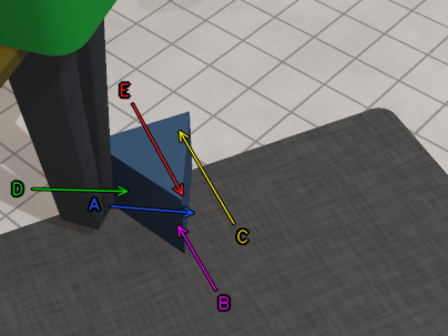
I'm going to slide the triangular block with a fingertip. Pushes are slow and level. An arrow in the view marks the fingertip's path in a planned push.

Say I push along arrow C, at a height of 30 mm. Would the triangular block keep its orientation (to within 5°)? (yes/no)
no
